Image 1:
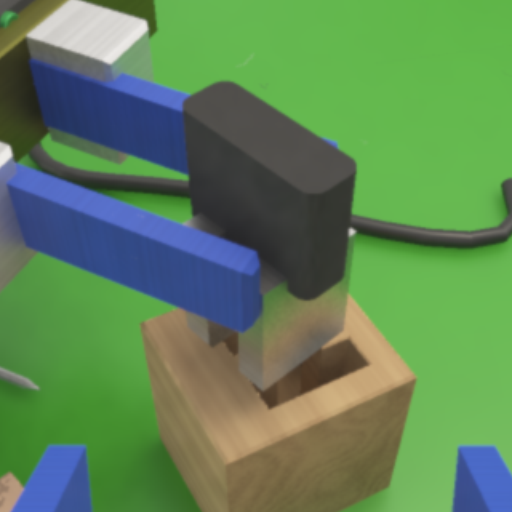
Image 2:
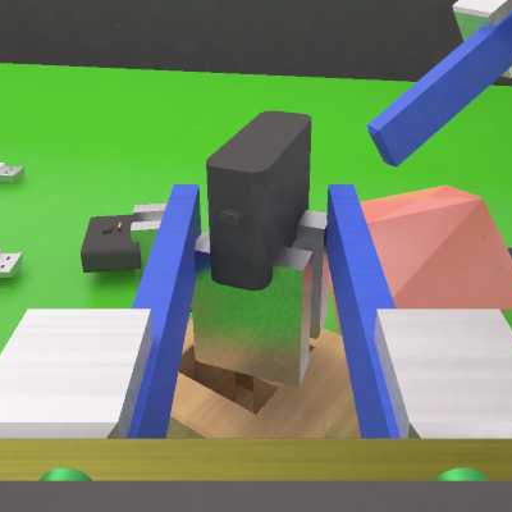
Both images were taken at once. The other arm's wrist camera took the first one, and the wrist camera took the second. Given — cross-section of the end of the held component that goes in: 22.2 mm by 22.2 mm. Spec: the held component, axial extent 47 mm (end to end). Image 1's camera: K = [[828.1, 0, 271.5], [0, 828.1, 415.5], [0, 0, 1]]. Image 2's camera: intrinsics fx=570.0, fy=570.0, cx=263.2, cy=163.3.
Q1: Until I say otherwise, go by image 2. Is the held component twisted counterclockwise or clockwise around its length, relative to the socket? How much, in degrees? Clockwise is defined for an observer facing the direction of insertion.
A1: counterclockwise, 15 degrees
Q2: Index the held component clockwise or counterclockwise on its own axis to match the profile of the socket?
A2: clockwise
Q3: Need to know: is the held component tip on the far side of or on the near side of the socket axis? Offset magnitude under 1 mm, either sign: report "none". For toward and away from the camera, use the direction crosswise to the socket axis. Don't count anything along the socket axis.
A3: near side
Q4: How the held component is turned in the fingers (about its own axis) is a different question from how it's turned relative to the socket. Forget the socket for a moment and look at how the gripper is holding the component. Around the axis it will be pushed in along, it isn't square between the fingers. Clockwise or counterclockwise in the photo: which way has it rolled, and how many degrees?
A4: clockwise, 20 degrees
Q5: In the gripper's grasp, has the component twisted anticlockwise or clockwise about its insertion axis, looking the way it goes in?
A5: Clockwise
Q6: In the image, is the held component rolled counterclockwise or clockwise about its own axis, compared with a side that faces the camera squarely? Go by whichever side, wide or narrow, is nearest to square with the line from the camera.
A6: clockwise
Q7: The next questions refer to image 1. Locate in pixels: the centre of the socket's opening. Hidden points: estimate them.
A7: [291, 346]
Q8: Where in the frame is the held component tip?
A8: [265, 332]
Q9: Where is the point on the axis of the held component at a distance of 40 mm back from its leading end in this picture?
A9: [266, 170]
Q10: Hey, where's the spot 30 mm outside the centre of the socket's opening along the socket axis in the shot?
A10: [296, 239]
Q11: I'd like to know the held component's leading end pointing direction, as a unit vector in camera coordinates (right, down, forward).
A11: [-0.01, 0.57, 0.82]
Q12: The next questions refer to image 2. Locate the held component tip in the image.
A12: [264, 340]
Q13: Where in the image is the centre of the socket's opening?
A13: [243, 355]
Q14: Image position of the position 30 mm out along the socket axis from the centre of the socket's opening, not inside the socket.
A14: [241, 240]
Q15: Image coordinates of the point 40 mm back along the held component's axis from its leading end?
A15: [264, 171]
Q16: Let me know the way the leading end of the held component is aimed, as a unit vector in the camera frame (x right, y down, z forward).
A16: [0.00, 0.92, 0.39]
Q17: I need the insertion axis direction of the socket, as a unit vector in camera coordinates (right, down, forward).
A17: [0.00, 0.92, 0.39]
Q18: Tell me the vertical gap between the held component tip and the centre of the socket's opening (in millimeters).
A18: 7.3 mm
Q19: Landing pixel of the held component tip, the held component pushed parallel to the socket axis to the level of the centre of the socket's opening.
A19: [264, 367]
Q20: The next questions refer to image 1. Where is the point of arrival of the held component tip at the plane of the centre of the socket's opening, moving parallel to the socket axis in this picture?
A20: [265, 355]
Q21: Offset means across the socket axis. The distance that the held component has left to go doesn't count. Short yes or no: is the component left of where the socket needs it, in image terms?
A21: Yes
